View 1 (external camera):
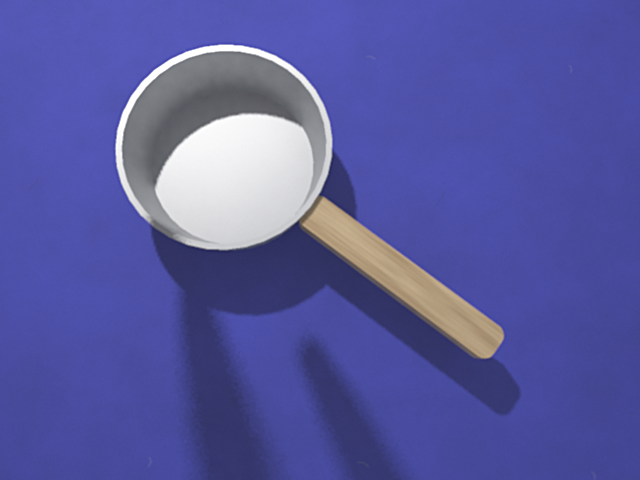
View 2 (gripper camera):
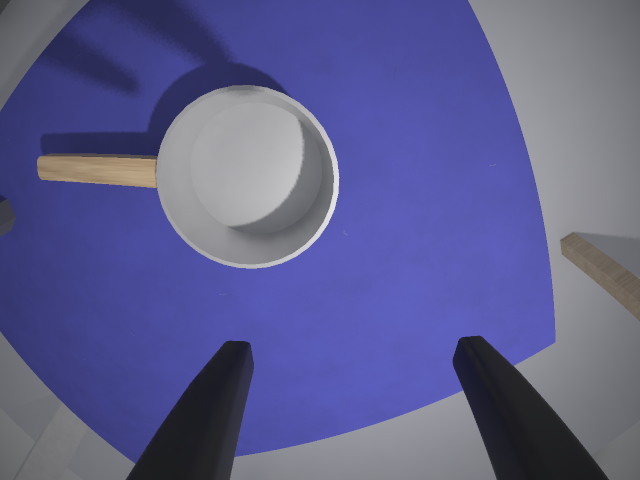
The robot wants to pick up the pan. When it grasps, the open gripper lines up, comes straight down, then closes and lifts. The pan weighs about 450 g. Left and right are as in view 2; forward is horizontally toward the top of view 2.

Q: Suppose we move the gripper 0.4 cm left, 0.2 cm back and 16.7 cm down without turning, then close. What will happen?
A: It swings in the fingers, since they grip too far from its center of mass.

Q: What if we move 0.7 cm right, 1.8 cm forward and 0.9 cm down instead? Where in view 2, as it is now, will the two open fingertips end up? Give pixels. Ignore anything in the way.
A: [274, 288] and [478, 284]

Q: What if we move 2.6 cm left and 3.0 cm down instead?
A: [202, 297] and [364, 299]

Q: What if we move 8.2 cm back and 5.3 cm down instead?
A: [285, 394] and [392, 392]

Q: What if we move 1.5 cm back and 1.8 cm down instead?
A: [266, 351] and [430, 348]
